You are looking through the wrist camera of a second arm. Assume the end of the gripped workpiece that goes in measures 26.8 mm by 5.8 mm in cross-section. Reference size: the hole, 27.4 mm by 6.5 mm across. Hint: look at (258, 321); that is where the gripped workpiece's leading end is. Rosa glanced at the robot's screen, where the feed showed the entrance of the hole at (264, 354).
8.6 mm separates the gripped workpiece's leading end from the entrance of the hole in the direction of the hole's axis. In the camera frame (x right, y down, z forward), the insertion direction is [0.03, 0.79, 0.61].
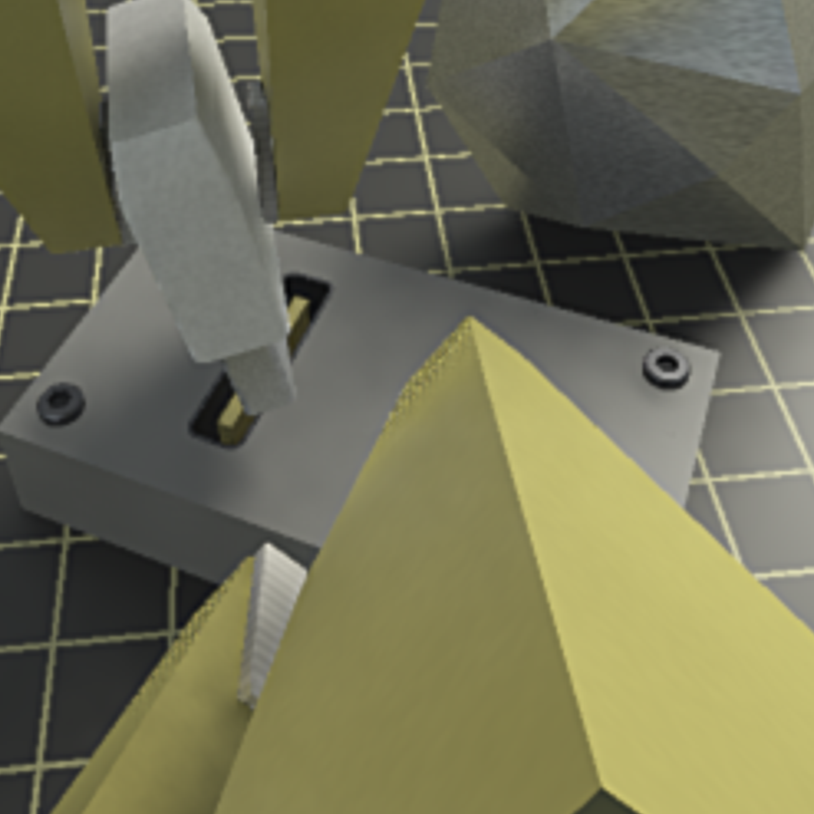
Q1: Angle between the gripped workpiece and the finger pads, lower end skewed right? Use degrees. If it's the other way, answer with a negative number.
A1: 11

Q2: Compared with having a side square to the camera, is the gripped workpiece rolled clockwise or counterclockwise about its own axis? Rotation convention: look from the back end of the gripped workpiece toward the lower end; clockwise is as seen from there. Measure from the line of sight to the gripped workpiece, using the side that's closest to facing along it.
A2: clockwise

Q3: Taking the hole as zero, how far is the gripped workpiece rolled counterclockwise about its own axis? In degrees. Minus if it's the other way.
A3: 33

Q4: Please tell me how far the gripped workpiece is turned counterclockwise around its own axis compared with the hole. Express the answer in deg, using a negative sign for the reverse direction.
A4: 33

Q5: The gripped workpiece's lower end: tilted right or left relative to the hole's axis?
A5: right

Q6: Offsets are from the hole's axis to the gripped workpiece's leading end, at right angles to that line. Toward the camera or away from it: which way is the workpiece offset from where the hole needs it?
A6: Toward

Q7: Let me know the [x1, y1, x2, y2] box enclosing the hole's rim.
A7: [187, 272, 333, 448]

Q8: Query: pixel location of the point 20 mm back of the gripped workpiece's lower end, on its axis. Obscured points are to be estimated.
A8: (207, 200)

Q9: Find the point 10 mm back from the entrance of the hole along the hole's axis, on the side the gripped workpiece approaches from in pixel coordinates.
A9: (258, 297)

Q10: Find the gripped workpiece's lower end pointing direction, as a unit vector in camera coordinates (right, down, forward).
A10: [0.22, 0.76, 0.61]

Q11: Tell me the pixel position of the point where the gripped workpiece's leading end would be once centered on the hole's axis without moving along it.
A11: (259, 305)
